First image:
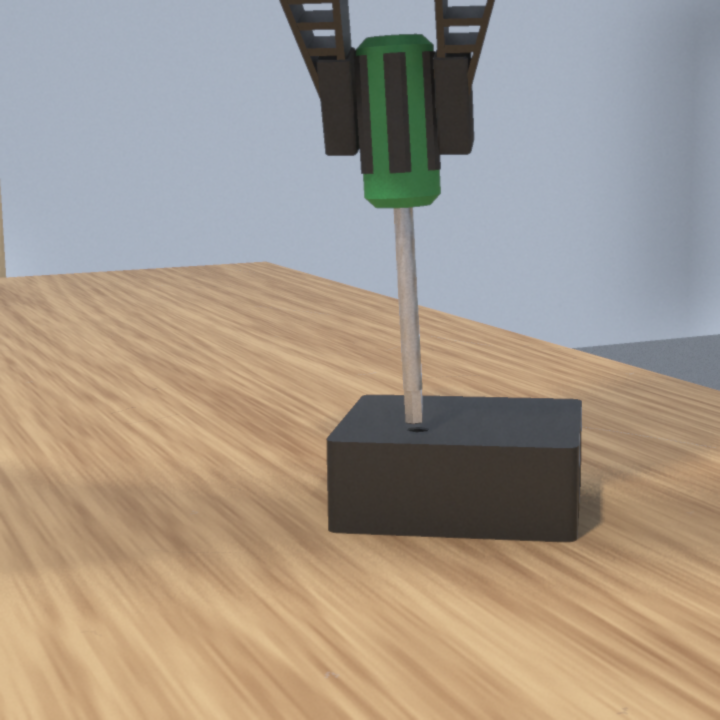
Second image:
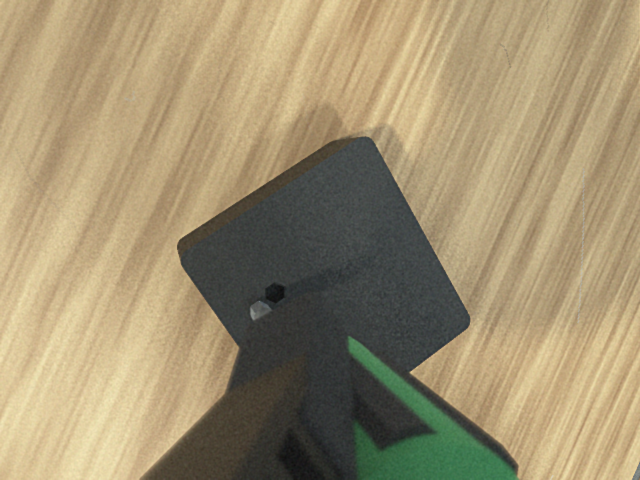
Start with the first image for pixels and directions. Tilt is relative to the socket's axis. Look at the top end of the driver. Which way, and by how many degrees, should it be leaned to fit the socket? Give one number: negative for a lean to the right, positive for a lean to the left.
-3°
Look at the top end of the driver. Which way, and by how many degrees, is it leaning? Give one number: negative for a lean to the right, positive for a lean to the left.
+3°
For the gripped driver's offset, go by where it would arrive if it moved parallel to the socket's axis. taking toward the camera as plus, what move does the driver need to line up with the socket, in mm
-7 mm
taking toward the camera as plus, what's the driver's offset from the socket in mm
+7 mm
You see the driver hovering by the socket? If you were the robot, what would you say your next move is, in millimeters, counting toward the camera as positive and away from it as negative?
-7 mm
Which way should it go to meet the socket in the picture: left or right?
Right
